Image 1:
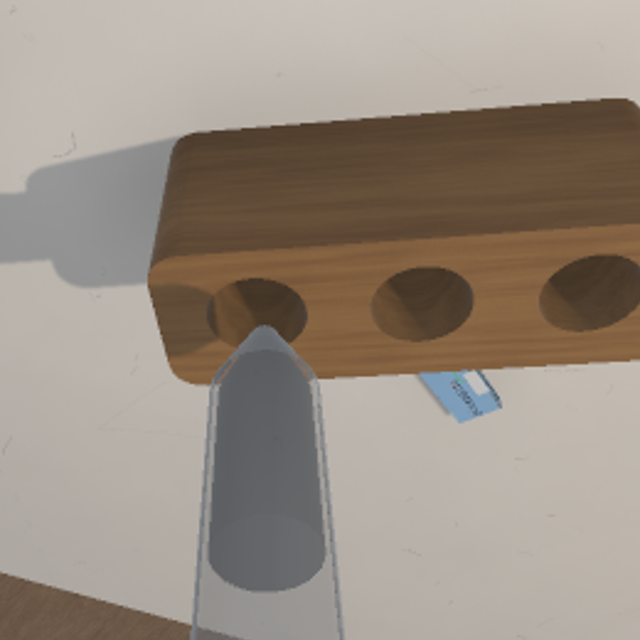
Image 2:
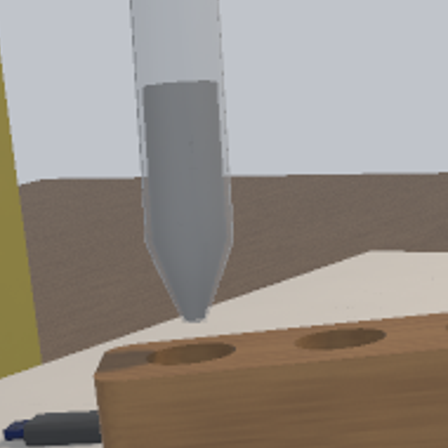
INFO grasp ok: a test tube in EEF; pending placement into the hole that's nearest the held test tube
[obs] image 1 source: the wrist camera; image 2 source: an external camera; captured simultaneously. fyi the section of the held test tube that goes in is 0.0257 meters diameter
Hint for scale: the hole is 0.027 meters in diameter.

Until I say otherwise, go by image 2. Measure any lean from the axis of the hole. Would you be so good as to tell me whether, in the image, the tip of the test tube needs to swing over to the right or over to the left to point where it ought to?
It needs to swing 3° over to the right.
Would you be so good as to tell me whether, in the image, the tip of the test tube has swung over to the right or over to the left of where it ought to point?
It has swung 3° over to the left.
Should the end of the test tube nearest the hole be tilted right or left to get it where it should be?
right
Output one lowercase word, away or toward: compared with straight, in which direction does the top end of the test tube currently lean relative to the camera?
away
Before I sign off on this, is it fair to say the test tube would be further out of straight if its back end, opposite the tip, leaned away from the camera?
Yes
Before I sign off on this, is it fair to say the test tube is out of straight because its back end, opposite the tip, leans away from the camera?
Yes
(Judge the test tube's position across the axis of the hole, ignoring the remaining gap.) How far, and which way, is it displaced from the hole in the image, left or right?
2.4 mm right
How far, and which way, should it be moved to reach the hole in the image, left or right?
2.4 mm left
